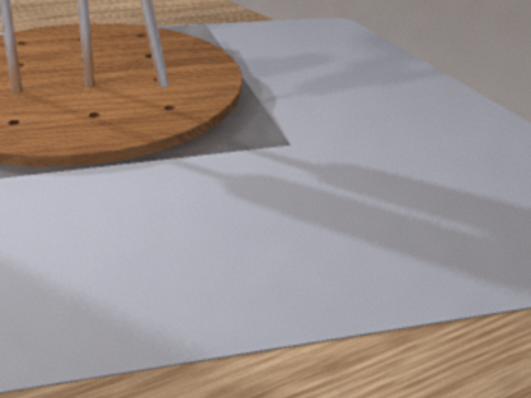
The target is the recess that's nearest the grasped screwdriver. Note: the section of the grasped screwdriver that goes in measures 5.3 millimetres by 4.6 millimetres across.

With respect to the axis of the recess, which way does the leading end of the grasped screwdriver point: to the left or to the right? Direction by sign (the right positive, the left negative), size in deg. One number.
9

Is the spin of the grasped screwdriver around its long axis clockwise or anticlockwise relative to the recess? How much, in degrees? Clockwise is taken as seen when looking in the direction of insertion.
Can't tell exactly from this view: probably between 16 degrees clockwise and 48 degrees anticlockwise. A closer look or another angle would help.

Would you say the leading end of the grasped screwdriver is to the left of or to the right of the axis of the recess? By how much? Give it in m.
Left, 0.0028 m

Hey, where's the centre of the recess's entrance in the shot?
[169, 107]

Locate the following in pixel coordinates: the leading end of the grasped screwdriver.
[163, 85]

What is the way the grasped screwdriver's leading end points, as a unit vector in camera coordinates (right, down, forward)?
[0.13, 0.87, 0.48]

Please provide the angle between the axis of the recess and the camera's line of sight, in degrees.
64 degrees

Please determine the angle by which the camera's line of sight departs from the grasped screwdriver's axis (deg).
65 degrees

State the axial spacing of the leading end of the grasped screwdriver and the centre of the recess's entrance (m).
0.0121 m

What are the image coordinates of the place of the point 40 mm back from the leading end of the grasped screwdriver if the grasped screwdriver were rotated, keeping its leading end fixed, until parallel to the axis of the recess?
[161, 4]

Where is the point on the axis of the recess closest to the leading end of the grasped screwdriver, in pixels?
[169, 85]

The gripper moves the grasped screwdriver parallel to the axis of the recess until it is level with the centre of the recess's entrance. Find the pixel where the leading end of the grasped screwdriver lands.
[164, 108]
